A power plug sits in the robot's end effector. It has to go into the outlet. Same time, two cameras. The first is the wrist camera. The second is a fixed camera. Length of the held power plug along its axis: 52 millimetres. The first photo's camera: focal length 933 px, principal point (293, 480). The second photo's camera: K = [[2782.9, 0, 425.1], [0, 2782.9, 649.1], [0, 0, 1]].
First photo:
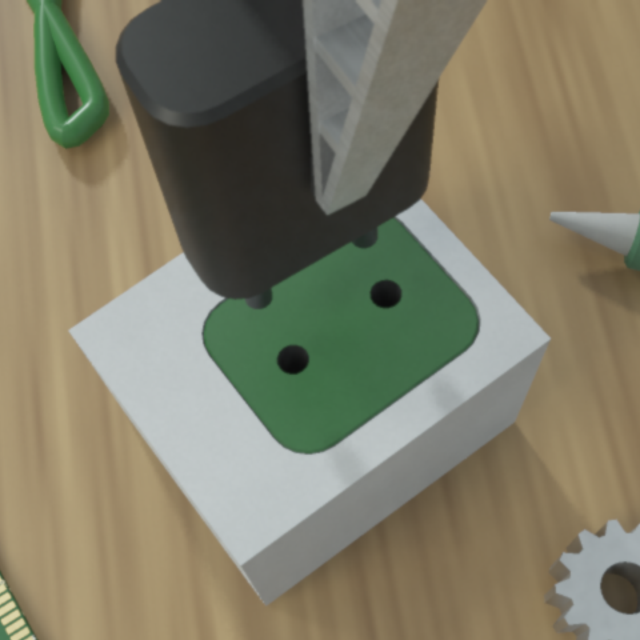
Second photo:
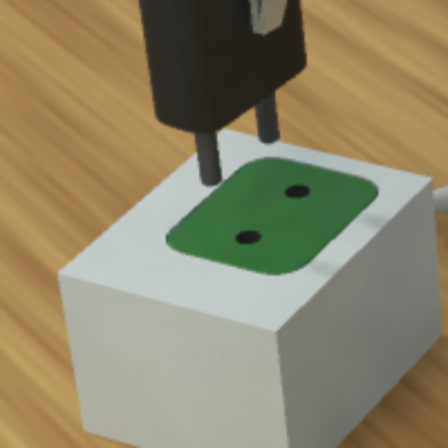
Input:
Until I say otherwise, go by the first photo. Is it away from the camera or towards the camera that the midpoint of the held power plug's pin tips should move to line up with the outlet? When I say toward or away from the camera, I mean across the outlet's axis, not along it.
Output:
towards
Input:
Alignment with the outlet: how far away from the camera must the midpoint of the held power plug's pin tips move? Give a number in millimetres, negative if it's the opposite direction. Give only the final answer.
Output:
-4.9
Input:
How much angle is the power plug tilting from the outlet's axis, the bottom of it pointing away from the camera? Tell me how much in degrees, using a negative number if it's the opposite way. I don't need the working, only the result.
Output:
-1
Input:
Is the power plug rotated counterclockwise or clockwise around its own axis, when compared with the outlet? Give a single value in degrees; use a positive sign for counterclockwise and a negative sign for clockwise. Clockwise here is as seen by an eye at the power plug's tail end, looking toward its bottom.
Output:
-5
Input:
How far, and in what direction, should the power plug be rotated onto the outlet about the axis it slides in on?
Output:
5 degrees counterclockwise
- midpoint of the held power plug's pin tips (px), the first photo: (311, 268)
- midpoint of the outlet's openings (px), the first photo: (339, 326)
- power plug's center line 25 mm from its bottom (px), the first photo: (300, 166)
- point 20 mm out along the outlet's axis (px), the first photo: (335, 263)
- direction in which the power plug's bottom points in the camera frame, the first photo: [0.08, 0.31, 0.95]
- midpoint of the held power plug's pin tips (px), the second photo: (240, 161)
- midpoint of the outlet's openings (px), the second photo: (273, 214)
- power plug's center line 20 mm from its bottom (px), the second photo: (229, 70)
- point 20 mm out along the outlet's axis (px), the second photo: (263, 125)
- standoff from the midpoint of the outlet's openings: 10.9 mm
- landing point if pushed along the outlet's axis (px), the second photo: (246, 208)
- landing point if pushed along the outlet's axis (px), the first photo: (315, 301)
